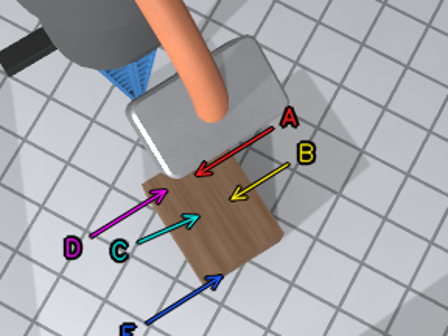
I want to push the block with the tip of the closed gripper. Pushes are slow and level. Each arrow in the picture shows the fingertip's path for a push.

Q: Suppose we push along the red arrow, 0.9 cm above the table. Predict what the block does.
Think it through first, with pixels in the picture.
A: The push goes from [272, 128] to [197, 174].
In the picture, it goes mostly left.
The center of mass is at [212, 213].
The push's line passes above the center of mass.
Pushing left, above the center of mass, turns it counterclockwise.
Answer: It slides, and turns counterclockwise by about 30° (seen from above).
